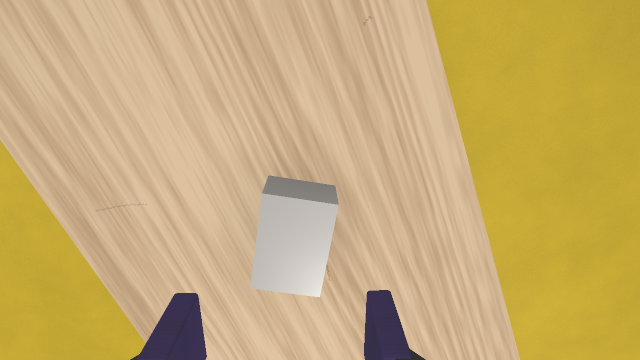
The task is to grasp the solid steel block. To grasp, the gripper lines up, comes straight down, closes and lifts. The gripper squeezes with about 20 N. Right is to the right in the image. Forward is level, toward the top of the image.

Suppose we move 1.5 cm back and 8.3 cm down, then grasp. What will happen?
It's held firmly, and lifts cleanly.

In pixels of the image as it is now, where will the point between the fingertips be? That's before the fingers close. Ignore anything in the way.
(295, 241)

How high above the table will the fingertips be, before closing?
0.7 cm
